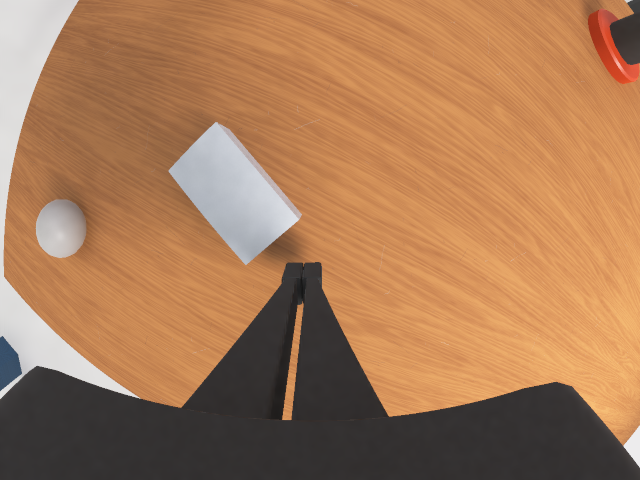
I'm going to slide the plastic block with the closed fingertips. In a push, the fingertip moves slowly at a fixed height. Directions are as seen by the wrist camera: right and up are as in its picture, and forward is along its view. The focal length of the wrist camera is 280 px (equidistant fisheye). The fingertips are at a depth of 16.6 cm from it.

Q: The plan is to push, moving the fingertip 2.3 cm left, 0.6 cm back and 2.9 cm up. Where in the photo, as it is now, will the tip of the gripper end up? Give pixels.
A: [263, 226]

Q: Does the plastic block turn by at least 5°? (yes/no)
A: no

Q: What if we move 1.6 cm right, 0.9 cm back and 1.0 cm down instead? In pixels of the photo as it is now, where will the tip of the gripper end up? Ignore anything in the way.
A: [331, 293]

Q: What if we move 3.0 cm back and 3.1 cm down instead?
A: [301, 342]

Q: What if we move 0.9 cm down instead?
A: [304, 289]
